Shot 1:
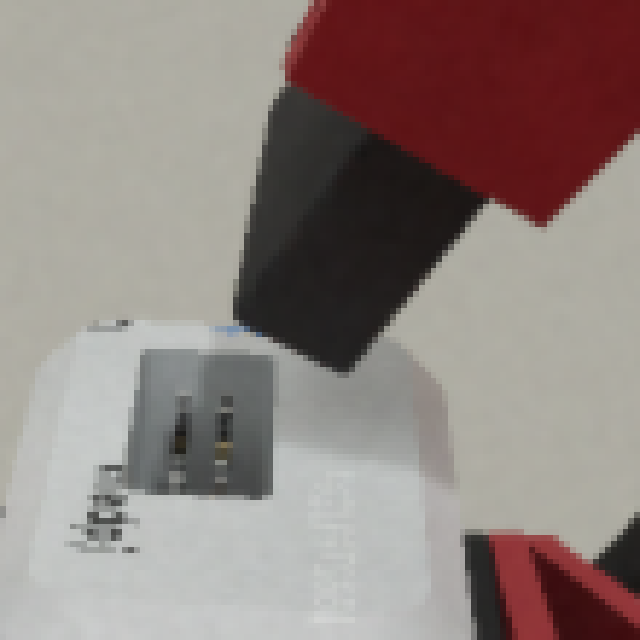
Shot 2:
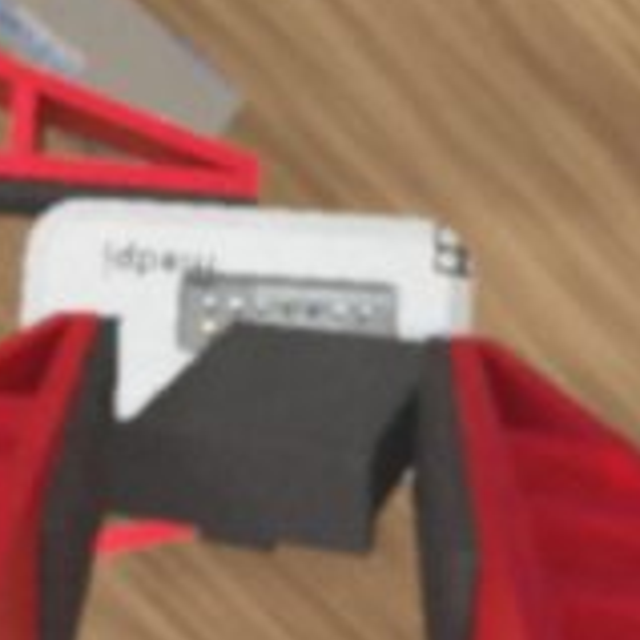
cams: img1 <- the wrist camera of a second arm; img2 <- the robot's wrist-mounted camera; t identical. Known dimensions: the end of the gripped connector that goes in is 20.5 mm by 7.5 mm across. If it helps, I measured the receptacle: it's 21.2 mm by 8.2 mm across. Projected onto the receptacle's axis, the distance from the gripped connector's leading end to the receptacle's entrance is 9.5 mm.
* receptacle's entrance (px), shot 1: (202, 419)
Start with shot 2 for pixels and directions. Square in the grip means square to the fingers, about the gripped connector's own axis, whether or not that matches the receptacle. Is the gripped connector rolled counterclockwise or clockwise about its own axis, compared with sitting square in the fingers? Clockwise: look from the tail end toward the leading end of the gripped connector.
counterclockwise
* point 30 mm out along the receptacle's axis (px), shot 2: (292, 278)
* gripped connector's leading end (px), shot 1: (306, 237)
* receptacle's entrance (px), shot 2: (287, 317)
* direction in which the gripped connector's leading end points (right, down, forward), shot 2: [0.41, -0.35, 0.84]
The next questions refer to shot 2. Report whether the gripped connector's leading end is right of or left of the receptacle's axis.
right
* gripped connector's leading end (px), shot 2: (338, 367)
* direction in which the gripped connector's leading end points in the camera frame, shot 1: [-0.42, 0.58, 0.70]
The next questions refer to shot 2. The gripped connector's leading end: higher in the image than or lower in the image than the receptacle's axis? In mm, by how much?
lower, 6 mm
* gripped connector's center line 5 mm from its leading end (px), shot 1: (351, 177)
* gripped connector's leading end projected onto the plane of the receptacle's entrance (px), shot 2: (334, 375)
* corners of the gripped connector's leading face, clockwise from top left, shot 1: (268, 103), (377, 160), (346, 382), (226, 322)
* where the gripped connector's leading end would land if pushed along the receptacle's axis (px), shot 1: (295, 392)
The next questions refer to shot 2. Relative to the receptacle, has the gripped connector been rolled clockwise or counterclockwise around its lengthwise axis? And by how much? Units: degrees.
0.0 degrees
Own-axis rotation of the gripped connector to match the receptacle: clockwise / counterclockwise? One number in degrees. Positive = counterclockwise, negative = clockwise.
0.0
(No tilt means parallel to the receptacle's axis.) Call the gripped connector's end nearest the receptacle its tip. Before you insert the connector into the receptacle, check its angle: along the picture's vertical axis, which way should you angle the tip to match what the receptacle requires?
Down
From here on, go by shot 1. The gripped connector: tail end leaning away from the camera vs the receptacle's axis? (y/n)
no
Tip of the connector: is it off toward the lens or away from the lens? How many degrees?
Away from the lens, 20.7°
